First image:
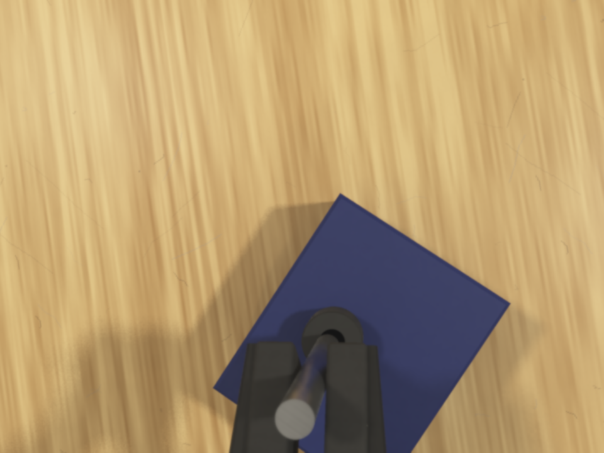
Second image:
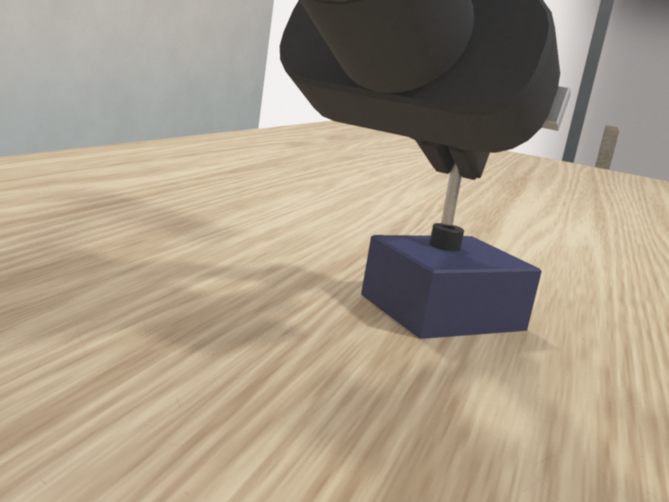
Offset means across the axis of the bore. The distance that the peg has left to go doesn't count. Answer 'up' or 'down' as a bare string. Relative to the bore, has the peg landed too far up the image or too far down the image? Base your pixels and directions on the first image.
down

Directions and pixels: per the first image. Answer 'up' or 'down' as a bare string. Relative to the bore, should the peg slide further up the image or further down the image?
up

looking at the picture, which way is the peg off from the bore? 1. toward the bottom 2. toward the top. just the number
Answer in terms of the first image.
1

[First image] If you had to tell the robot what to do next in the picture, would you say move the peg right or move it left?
I'd say move it right.

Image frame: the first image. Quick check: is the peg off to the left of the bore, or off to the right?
It's off to the left.
